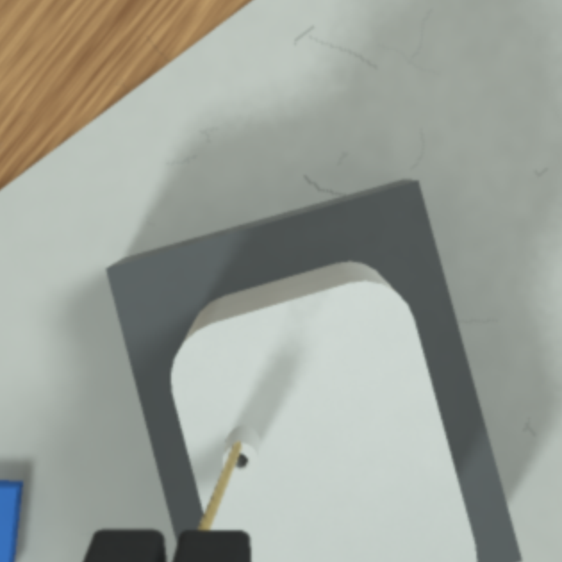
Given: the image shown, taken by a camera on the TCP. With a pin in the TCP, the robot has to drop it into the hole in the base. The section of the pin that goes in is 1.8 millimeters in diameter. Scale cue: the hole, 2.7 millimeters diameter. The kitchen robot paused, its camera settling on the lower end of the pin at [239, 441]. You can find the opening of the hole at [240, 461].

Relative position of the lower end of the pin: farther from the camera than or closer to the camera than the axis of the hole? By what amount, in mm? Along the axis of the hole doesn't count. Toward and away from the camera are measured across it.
Closer, 4 mm

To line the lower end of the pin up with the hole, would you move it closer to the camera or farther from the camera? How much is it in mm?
Farther, 4 mm

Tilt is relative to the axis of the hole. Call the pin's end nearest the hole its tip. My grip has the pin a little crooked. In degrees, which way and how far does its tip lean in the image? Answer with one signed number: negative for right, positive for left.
-6°

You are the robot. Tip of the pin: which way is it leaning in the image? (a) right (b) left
a

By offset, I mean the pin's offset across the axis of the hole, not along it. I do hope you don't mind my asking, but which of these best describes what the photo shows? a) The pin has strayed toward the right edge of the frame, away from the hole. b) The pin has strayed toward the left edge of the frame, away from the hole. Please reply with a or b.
b

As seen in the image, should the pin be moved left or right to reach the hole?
Right

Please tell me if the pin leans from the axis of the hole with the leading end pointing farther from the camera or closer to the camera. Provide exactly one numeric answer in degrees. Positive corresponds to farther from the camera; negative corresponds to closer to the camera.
-5

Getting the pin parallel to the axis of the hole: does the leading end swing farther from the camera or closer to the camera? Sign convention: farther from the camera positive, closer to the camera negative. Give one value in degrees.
5

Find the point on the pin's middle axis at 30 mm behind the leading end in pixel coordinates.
[207, 519]

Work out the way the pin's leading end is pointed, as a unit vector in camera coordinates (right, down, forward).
[0.00, 0.00, 1.00]

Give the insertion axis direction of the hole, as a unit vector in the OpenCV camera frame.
[-0.12, 0.07, 0.99]

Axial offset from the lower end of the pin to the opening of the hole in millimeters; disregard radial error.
1 mm

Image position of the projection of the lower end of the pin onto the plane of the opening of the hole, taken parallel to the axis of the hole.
[239, 439]
